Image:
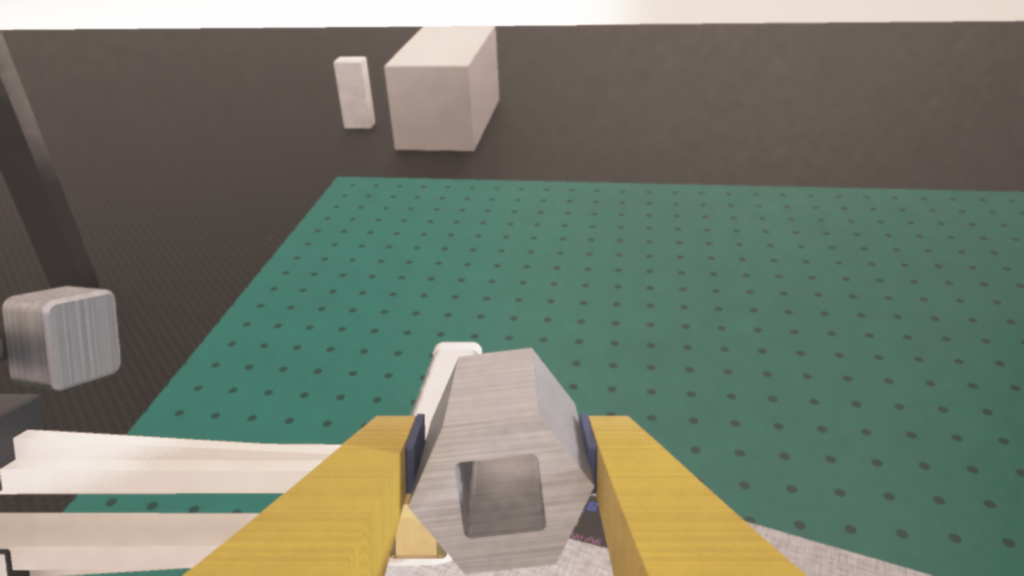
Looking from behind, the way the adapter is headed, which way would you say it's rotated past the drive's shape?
Counterclockwise.
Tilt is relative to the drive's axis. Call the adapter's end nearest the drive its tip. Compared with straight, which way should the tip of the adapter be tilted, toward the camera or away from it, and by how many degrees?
Away from the camera, 2°
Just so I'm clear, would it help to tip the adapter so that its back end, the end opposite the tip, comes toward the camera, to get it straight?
Yes
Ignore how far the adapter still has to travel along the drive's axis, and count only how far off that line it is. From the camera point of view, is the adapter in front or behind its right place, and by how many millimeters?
In front, 31.7 mm
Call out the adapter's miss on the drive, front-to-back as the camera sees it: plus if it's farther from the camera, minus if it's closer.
-31.7 mm
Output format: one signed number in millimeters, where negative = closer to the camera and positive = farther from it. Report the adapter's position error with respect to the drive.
-31.7
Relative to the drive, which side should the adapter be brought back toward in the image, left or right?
Left
